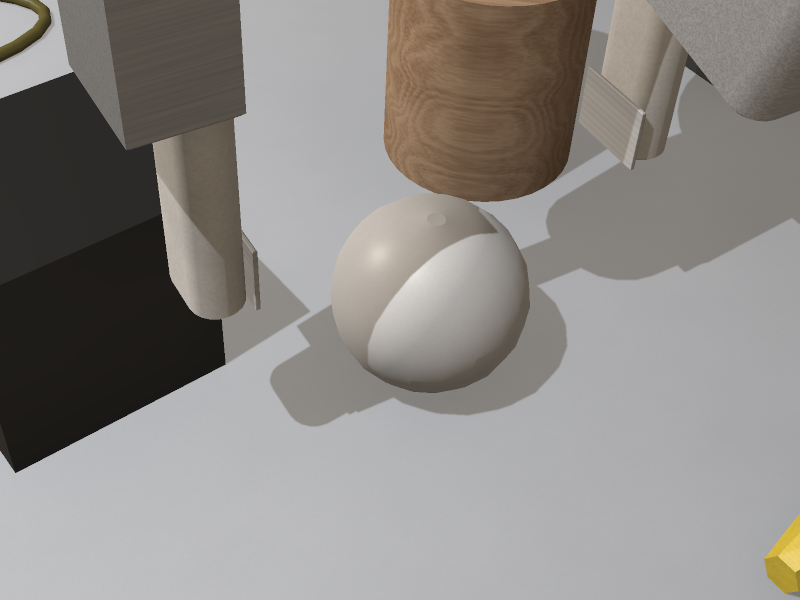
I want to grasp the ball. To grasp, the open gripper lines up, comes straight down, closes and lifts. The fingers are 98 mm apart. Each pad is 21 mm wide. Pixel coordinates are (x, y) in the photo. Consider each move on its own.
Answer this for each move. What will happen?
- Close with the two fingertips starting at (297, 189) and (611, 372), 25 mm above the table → It's held firmly, and lifts cleanly.
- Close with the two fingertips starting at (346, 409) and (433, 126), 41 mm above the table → It slips out of the fingers as they lift.
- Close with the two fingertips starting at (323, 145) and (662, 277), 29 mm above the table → A finger catches its edge, and pushes it aside.
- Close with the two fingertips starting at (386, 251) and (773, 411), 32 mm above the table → A finger hits the ball on the way in.
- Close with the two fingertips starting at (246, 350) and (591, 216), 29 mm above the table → It's held firmly, and lifts cleanly.
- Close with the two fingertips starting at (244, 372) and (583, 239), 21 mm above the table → It's held firmly, and lifts cleanly.
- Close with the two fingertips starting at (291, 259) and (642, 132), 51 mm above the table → The fingers miss it, and close on air.
